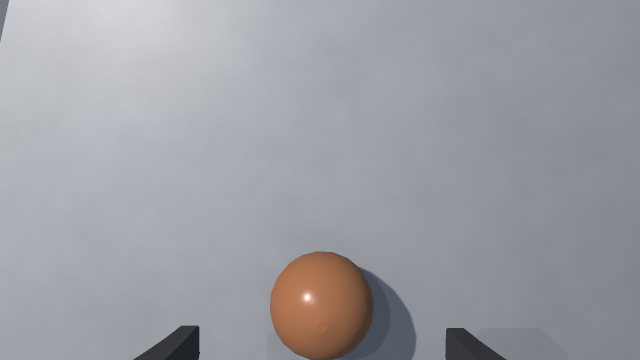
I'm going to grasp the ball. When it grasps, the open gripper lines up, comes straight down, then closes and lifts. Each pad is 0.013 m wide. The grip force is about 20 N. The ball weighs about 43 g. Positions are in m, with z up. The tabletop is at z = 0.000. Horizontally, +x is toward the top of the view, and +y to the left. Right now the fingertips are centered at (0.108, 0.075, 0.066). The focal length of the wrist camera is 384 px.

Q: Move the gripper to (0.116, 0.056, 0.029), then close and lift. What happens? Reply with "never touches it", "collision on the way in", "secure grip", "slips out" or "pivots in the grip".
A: secure grip

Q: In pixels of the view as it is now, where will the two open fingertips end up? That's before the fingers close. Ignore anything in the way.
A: (261, 290) and (460, 291)

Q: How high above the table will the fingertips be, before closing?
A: 0.029 m

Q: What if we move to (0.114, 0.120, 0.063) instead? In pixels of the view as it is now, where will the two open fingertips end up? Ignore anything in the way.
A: (91, 323) and (331, 325)

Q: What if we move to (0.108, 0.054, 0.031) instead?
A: (264, 305) and (464, 307)

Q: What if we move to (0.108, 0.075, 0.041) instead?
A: (216, 314) and (428, 316)

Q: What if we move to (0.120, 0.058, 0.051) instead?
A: (249, 299) and (475, 301)
